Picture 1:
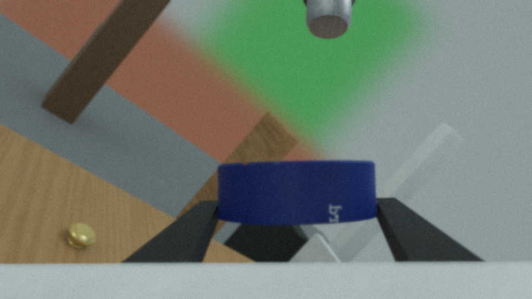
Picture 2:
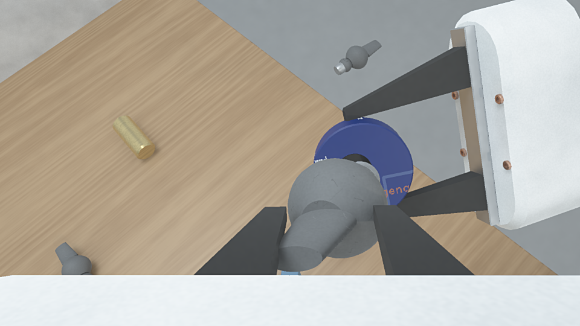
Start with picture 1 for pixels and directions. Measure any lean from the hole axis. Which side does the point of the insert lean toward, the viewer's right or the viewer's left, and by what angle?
The viewer's left, 4.0°
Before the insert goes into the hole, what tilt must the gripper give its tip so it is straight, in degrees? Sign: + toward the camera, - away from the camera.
-17.1°
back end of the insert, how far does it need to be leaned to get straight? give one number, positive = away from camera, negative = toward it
-17.1°
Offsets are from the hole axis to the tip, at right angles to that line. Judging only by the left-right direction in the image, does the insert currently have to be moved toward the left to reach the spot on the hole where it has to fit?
Yes
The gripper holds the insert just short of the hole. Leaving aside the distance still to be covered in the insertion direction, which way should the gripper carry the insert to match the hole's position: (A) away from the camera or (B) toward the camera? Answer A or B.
A
